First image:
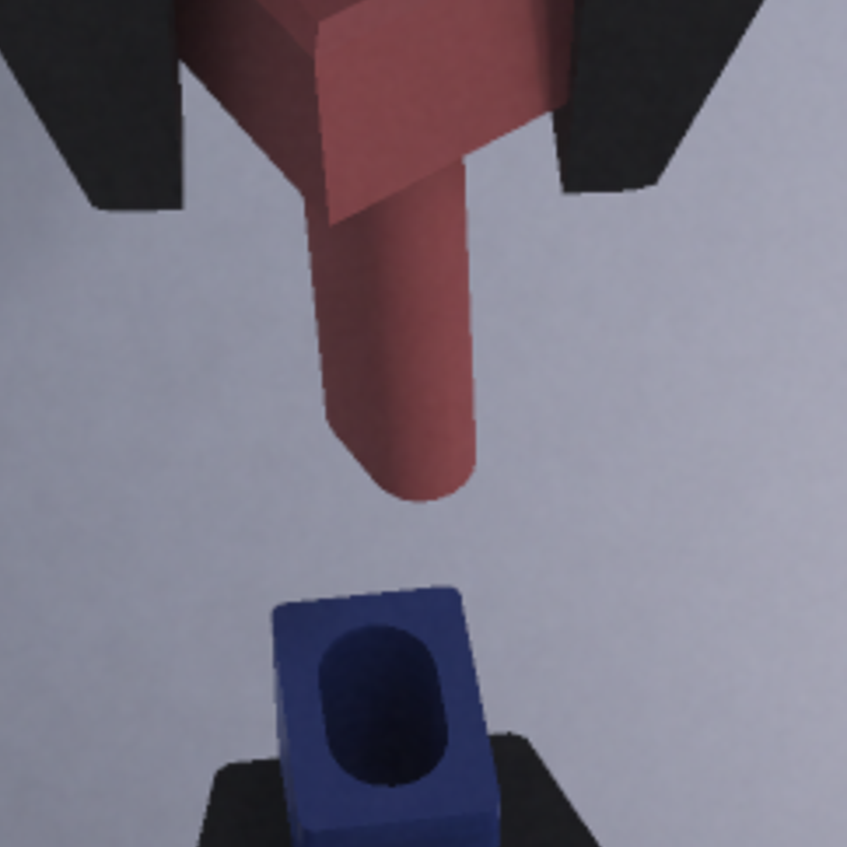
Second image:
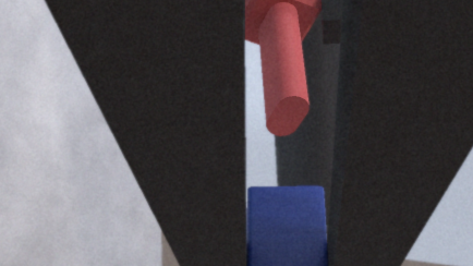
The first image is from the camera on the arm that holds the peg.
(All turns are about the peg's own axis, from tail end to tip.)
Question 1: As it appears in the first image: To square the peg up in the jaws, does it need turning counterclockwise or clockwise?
clockwise
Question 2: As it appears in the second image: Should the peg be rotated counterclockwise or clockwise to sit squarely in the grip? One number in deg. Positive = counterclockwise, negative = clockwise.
+30
